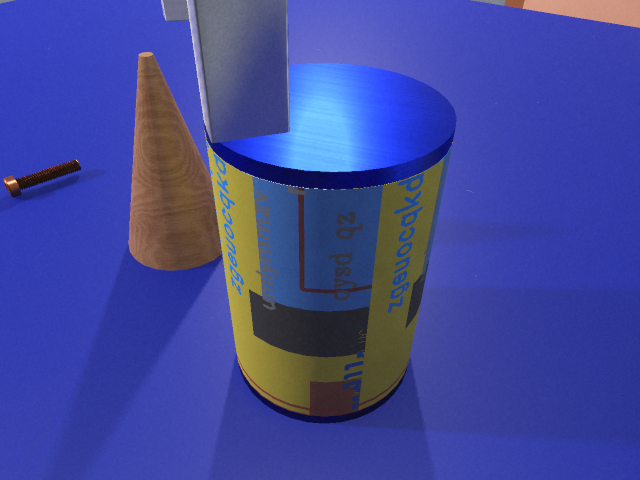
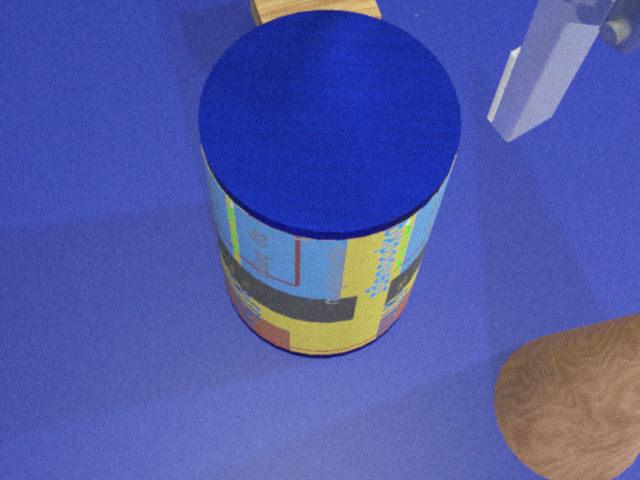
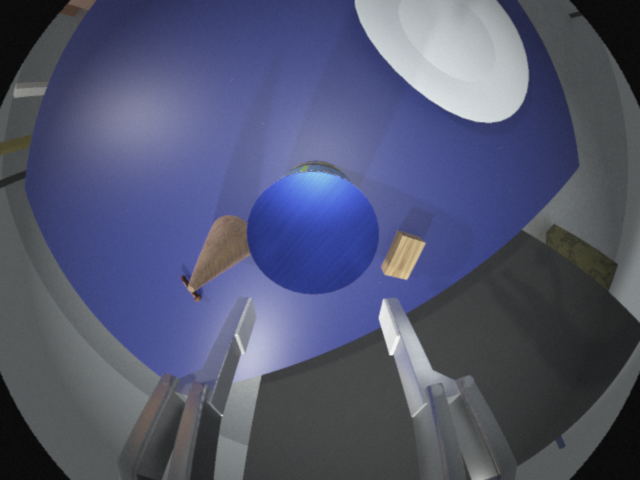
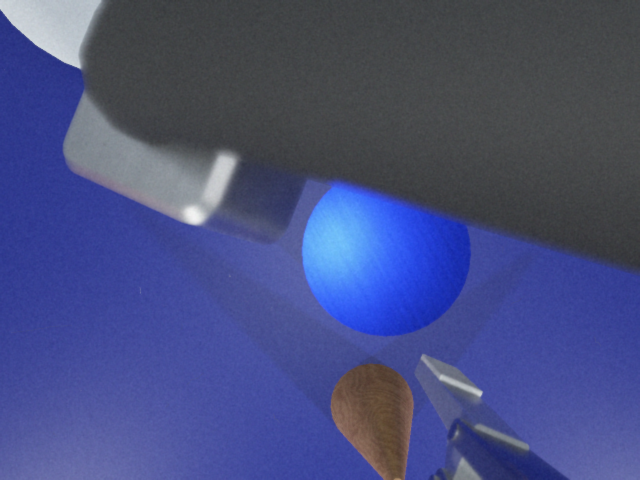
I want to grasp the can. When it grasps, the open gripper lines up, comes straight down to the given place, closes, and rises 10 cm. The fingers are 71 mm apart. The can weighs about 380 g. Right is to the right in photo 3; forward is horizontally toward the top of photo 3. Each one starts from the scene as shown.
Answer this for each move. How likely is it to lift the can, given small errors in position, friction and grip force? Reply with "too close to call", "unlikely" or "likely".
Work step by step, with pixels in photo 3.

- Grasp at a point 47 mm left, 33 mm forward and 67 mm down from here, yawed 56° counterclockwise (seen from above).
Open fingertips: (238, 249) and (280, 177)
Their height above the table: 62 mm
Way in: a finger hits the can at (277, 196).
Answer: unlikely

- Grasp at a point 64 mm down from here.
Open fingertips: (274, 254) and (361, 255)
Their height above the table: 64 mm
Way in: clear.
The fingers overlap it by 46 mm from their tips.
They meet a corner or a slope.
That's too steep for friction to hold.
Answer: unlikely
